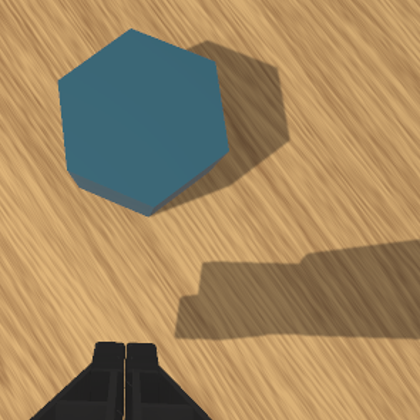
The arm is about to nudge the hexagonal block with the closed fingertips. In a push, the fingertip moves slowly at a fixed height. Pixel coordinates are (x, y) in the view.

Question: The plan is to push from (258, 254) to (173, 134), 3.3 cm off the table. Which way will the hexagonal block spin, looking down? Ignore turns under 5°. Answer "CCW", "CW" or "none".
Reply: CCW
